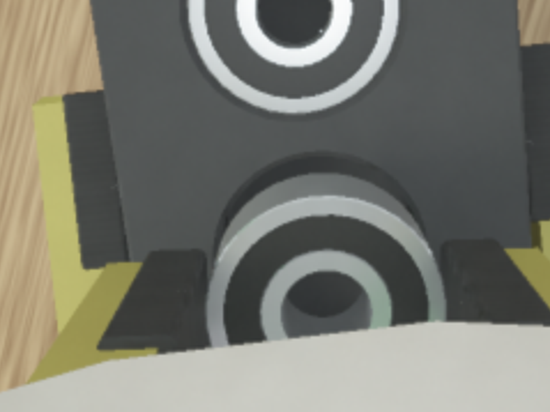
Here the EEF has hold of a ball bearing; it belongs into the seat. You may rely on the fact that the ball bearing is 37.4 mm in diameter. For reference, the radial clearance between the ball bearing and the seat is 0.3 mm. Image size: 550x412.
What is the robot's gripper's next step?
It's lined up and straight, so push it straight in.

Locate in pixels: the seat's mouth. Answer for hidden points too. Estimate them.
[320, 256]

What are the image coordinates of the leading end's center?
[323, 278]

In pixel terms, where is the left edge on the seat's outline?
[219, 264]

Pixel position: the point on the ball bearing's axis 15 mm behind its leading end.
[326, 313]

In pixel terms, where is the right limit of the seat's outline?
[421, 248]

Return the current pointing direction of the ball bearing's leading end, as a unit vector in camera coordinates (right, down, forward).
[-0.03, -0.19, 0.98]

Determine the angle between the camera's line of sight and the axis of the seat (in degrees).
19°

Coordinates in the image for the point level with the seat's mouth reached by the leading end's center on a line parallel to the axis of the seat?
[321, 255]
